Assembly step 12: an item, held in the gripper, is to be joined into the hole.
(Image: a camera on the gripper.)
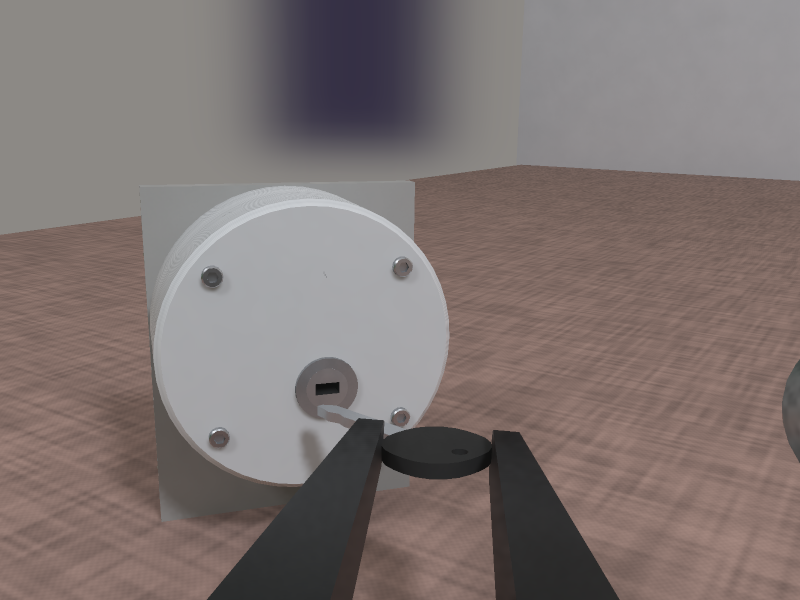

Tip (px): [320, 410]
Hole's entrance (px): [327, 388]
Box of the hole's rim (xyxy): [315, 381, 339, 395]
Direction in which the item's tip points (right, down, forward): [-0.69, -0.12, 0.71]
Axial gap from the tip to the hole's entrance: 12 mm
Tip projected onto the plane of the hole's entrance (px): [311, 395]
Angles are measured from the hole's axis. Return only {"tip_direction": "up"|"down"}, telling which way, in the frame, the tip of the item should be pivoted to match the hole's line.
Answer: {"tip_direction": "up"}
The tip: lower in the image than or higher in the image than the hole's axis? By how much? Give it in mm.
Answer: Lower, 2 mm
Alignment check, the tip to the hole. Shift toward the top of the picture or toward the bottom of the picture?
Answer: Up
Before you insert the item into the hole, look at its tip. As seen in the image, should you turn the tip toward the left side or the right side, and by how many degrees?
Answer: The right side, 25 degrees
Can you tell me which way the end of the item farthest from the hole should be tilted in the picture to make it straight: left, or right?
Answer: Left
